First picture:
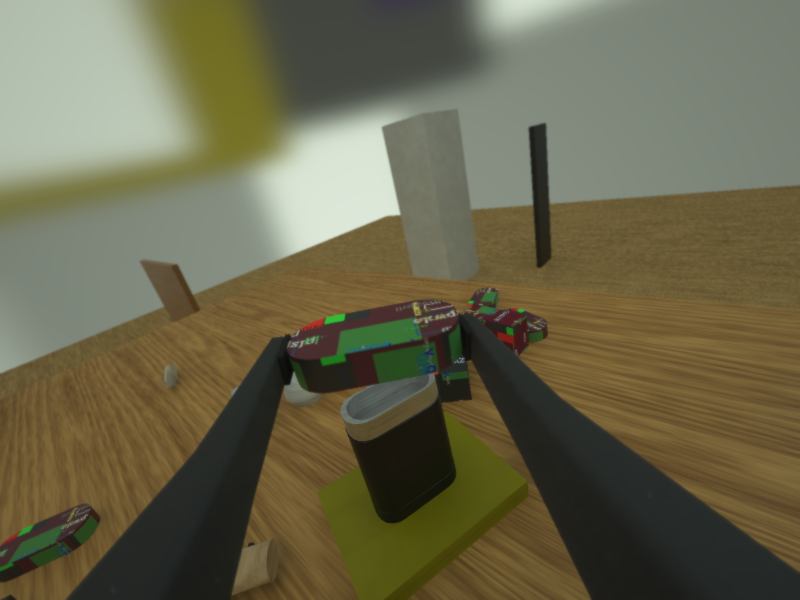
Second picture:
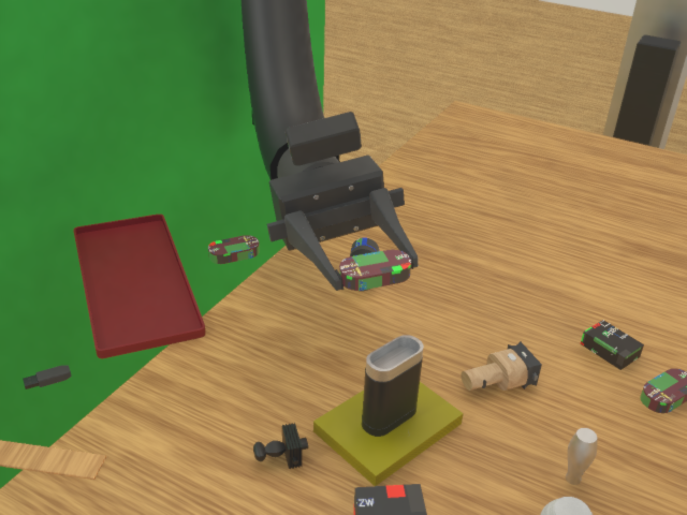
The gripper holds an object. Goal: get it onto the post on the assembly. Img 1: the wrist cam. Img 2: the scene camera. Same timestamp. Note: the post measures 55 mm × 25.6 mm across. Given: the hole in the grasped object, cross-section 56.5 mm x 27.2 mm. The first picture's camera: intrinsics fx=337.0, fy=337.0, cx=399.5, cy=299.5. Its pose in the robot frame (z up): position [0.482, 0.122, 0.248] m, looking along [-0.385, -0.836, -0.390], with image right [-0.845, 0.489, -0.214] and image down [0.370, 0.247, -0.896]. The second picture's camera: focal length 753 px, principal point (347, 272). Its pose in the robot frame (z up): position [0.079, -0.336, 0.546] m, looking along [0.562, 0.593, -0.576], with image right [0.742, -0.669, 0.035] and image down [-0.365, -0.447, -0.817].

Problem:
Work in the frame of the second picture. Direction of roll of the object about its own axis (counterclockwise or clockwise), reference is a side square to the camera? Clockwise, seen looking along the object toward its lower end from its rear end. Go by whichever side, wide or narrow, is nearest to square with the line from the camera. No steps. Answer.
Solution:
Counterclockwise
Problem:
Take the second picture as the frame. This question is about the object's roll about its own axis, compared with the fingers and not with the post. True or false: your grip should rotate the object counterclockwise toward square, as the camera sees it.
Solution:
True
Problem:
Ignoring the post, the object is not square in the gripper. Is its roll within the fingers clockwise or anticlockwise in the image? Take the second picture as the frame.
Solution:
Clockwise
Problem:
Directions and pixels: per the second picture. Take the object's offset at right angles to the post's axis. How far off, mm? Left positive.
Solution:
22 mm
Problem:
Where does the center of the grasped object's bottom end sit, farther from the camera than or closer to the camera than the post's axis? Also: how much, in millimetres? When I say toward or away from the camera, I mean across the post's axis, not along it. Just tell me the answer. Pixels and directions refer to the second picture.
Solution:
Farther, 38 mm
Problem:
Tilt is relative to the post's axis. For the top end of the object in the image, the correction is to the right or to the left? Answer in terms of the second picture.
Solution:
right
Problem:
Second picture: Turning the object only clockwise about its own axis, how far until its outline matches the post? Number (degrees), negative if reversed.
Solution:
-25
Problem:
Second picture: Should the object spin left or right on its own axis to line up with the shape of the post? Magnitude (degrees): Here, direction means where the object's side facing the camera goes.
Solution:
Right, 25 degrees
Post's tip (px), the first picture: (388, 391)
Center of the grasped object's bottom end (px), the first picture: (380, 358)
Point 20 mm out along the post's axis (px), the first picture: (379, 361)
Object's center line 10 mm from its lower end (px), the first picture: (374, 334)
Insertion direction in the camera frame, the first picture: [0.21, 0.90, 0.39]
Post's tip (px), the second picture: (395, 352)
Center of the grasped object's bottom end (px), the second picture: (375, 276)
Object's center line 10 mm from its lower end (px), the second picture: (375, 266)
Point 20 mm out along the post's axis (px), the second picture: (397, 334)
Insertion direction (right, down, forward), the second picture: [-0.03, 0.82, 0.58]
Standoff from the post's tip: 49 mm
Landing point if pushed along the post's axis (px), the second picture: (372, 321)
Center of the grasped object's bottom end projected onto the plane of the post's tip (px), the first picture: (407, 453)
